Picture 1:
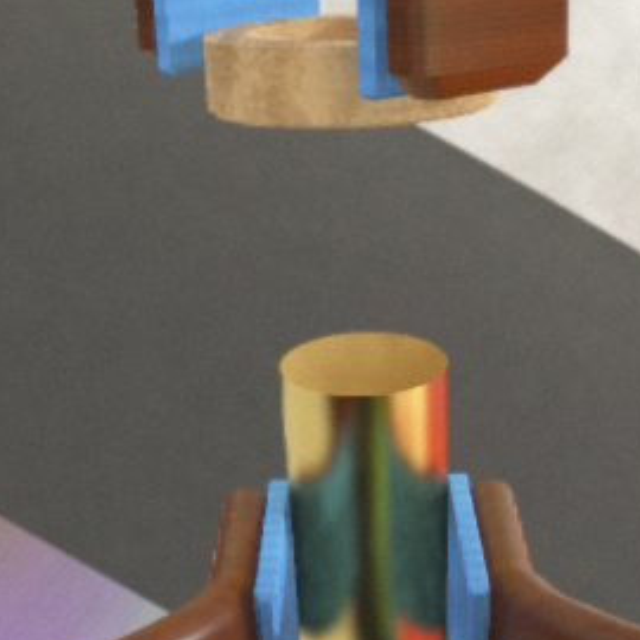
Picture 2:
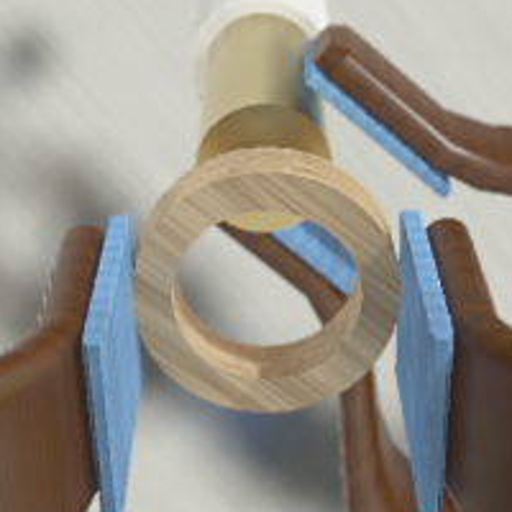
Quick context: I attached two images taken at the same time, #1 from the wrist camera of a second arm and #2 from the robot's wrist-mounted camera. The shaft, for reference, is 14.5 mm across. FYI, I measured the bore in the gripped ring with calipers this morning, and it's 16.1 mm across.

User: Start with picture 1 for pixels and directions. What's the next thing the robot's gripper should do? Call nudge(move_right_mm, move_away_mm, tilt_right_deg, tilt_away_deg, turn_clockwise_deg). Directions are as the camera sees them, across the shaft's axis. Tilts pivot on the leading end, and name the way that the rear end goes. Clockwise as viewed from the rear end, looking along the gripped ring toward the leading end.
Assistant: nudge(0.0, 0.0, 0, 0, 0)
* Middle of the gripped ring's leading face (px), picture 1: (353, 100)
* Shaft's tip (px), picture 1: (363, 362)
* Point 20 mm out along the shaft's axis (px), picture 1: (355, 135)
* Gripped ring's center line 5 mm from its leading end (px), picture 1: (351, 39)
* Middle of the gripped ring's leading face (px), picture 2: (266, 266)
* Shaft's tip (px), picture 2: (264, 169)
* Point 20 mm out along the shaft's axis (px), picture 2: (265, 252)
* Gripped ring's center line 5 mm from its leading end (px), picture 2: (266, 292)
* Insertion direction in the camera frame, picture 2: [-0.03, -0.52, 0.86]
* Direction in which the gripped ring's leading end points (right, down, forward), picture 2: [-0.03, -0.52, 0.86]
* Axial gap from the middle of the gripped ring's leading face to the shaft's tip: 22.9 mm
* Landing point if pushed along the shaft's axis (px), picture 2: (264, 169)
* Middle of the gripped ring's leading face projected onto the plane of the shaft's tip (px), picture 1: (363, 362)
